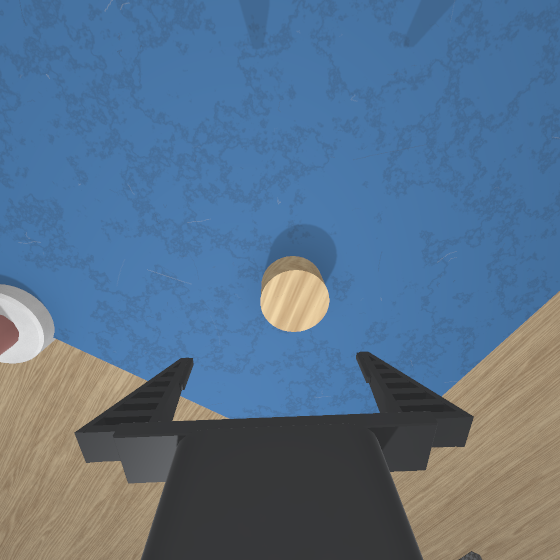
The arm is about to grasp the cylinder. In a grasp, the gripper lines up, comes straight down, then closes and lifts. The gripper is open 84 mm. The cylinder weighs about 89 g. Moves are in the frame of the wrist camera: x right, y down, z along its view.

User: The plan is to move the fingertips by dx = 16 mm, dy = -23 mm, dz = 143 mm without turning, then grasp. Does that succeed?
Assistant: Yes.
